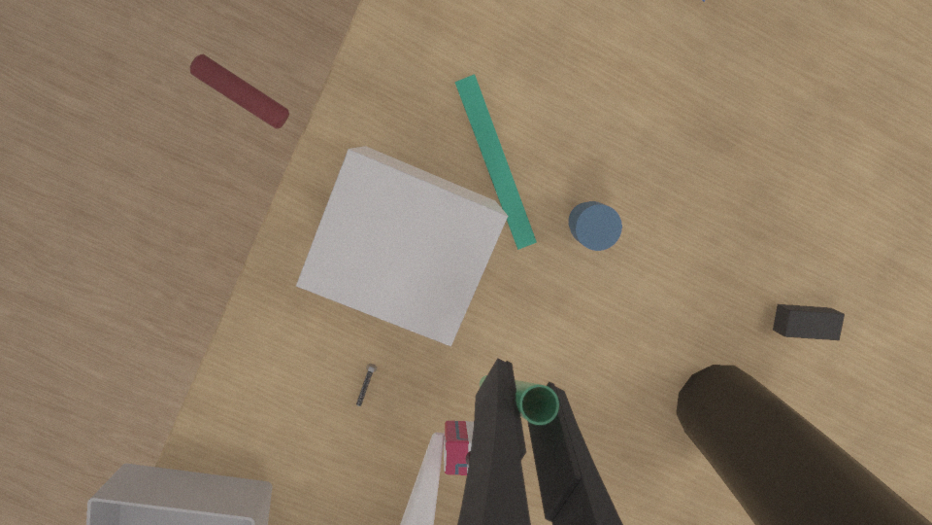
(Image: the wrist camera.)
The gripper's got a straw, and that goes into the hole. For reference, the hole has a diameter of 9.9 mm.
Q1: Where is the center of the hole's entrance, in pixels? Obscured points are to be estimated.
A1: (475, 458)

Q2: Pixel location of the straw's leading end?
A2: (488, 384)

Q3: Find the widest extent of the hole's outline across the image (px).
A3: 19 px

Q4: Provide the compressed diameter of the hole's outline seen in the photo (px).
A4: 18 px

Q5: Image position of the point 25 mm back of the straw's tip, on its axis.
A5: (492, 386)

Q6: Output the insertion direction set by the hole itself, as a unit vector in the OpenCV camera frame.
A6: [-0.05, -0.09, 0.99]

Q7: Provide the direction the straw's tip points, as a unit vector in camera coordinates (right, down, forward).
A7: [-0.04, 0.16, 0.99]

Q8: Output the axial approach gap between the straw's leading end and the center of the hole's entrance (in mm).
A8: 26.2 mm

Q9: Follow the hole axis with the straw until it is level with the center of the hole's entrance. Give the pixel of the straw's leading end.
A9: (484, 369)

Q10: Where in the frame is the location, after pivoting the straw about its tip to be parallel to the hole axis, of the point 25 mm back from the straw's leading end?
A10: (493, 400)

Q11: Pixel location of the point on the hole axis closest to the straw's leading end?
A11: (478, 480)

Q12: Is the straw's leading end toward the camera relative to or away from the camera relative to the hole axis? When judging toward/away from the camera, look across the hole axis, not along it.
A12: toward

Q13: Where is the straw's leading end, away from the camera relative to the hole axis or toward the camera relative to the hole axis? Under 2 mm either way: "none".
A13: toward

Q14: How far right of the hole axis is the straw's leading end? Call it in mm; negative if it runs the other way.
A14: 14.4

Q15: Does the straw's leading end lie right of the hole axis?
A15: yes

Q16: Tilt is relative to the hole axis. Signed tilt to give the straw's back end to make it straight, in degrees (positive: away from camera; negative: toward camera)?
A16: +14°
